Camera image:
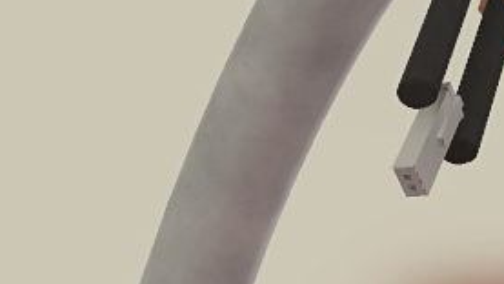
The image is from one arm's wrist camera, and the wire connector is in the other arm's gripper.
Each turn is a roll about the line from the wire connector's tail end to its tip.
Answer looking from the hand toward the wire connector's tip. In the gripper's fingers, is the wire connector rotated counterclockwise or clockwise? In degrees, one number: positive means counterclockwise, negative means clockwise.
12
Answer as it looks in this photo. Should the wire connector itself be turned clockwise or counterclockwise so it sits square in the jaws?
Counterclockwise
